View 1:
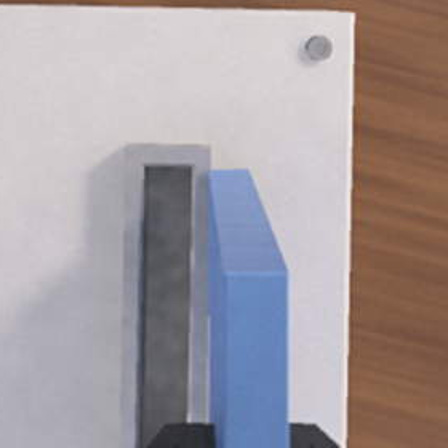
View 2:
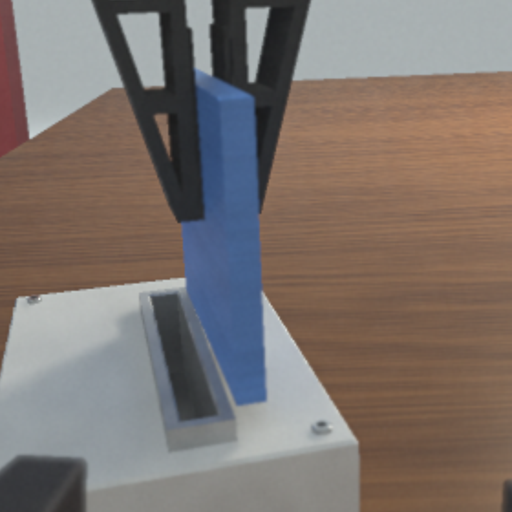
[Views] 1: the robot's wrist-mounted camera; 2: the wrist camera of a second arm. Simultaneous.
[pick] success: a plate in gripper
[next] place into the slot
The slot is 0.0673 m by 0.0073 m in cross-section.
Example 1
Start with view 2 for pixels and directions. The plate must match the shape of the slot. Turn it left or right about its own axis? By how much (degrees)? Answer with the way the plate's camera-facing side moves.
Left, 1°
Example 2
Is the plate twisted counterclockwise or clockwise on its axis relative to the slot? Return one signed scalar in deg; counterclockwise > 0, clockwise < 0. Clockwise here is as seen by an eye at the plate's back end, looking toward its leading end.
+1
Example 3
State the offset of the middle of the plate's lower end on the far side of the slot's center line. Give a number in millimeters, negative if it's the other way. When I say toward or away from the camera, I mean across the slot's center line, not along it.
+1.7
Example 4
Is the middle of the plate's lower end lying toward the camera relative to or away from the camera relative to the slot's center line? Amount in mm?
Away, 1.7 mm
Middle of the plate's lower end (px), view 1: [228, 390]
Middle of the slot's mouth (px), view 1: [163, 392]
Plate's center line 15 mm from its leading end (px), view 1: [233, 432]
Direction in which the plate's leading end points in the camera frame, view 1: [-0.01, 0.00, 1.00]
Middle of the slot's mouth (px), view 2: [178, 344]
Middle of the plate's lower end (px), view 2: [219, 336]
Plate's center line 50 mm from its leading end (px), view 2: [207, 122]
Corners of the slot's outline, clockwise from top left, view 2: [150, 294], [177, 291], [218, 414], [180, 420]
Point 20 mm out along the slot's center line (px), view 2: [171, 261]
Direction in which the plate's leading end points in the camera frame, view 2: [0.03, 0.96, 0.27]
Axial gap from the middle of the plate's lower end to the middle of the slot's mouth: 0.2 mm
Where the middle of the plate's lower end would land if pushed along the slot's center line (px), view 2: [220, 337]
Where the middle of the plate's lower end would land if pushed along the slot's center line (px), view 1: [228, 389]
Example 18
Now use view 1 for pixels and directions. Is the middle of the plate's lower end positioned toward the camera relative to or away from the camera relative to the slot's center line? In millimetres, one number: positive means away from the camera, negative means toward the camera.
-0.2
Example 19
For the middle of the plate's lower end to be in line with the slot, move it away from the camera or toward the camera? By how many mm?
Away, 0.2 mm
